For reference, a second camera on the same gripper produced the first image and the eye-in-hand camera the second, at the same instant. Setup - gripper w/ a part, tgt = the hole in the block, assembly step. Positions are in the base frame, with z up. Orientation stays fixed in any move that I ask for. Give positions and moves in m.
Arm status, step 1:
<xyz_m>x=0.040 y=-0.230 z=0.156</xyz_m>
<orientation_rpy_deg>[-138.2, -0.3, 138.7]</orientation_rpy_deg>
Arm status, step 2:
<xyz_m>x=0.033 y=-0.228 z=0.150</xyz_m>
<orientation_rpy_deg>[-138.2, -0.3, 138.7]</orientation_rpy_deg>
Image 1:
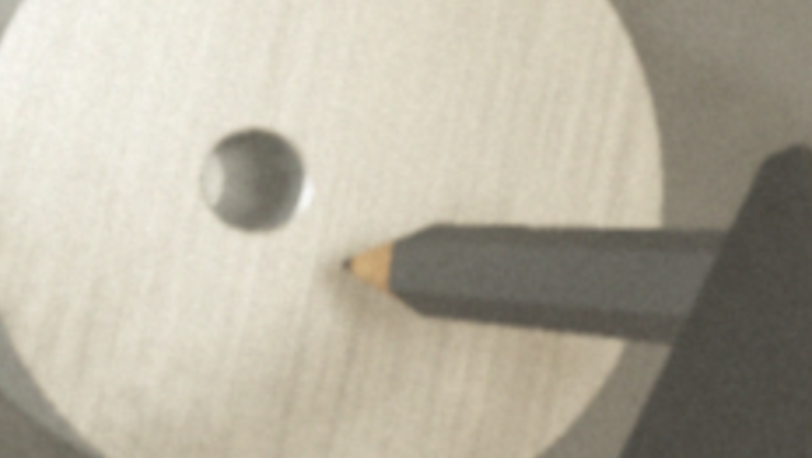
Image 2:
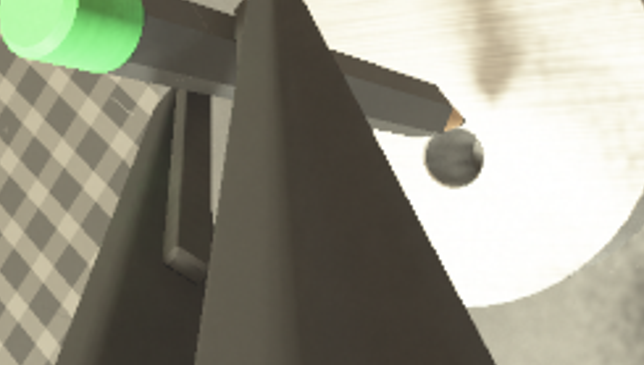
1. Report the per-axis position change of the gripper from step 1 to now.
x=-0.007 y=0.002 z=-0.006
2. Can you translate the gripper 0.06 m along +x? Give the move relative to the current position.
x=0.060 y=0.000 z=0.000
